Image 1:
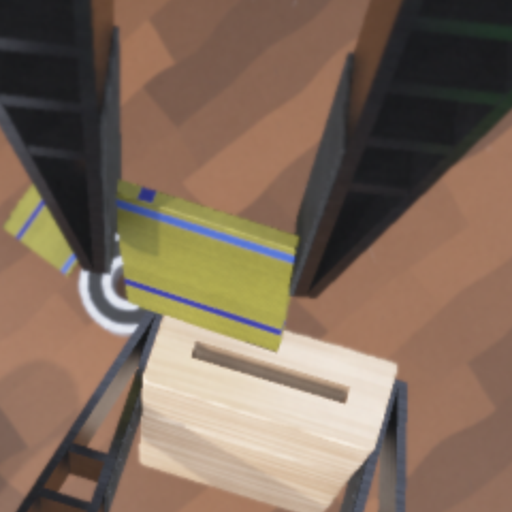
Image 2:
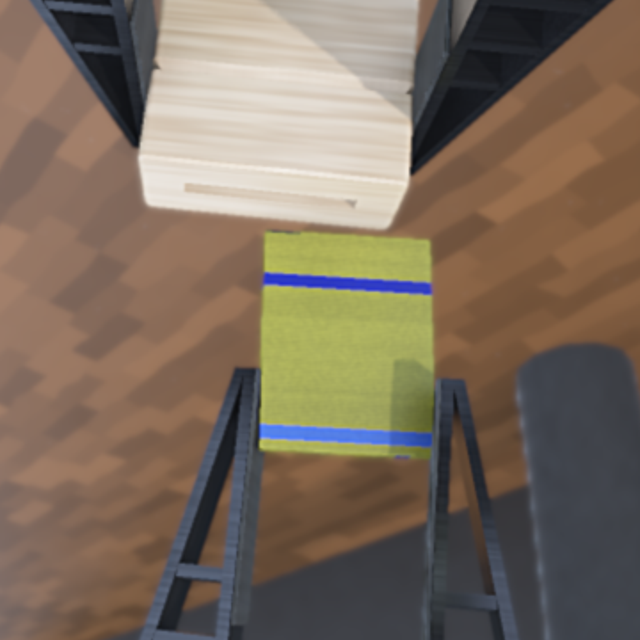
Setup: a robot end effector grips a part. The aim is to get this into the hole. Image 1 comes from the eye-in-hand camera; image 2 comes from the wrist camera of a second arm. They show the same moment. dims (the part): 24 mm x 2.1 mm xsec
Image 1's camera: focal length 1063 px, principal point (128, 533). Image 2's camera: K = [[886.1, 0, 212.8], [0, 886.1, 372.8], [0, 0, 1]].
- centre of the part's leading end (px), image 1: (204, 322)
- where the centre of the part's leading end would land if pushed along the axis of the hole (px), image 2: (348, 214)
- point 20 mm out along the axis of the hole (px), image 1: (289, 320)
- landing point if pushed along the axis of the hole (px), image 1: (202, 331)
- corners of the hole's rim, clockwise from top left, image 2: (183, 182), (357, 200), (354, 209), (184, 192)
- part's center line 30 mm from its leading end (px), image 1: (205, 221)
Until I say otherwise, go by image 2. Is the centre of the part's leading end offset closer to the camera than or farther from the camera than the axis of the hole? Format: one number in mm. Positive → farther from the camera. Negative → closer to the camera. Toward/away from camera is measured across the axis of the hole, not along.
3.9
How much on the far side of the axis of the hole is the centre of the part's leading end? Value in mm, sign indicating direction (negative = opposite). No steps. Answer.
3.9
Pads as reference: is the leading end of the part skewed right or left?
left
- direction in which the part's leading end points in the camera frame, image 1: [0.07, 0.22, 0.97]
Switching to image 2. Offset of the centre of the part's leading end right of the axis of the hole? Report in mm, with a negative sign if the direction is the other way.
11.6
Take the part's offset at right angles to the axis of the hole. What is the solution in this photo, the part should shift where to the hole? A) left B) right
A
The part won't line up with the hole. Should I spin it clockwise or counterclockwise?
Spin it 3.5° counterclockwise.
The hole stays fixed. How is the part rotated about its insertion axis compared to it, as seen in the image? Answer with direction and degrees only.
clockwise 3.5 degrees
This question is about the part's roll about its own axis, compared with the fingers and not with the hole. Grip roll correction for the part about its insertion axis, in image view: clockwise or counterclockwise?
counterclockwise
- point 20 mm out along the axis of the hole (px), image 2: (255, 327)
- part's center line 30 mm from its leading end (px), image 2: (346, 439)
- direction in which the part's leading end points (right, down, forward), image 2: [0.04, -0.96, 0.27]
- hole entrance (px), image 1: (270, 372)
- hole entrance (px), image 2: (269, 196)
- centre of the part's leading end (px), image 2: (346, 237)
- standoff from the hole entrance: 3.7 mm
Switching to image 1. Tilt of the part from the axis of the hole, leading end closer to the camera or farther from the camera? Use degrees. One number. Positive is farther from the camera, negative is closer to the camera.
-0.1
